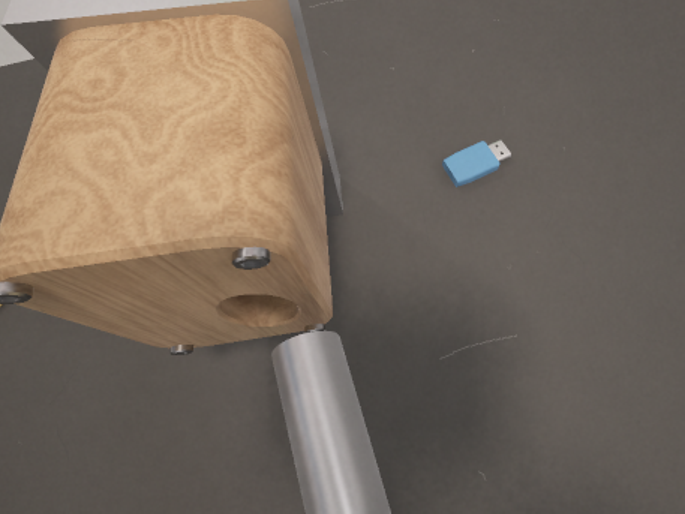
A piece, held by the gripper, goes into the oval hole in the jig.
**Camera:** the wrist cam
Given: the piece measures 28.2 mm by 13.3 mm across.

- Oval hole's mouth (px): (261, 312)
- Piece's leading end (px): (307, 347)
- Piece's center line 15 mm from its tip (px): (328, 428)
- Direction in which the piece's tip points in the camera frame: [-0.35, -0.81, 0.47]
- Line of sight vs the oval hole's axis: 77°
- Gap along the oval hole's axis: 8.4 mm
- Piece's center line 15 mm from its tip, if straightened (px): (311, 433)
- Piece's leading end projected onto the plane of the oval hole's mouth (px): (305, 305)
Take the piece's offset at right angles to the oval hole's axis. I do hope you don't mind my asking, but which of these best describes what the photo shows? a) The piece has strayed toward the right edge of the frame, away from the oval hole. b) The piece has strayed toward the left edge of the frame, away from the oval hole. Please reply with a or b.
a
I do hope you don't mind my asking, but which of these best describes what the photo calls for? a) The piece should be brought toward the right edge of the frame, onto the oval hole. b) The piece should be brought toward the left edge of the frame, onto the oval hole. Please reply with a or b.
b
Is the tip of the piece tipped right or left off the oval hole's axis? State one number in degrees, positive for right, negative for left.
-12
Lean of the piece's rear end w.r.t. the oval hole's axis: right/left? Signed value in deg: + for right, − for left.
+12
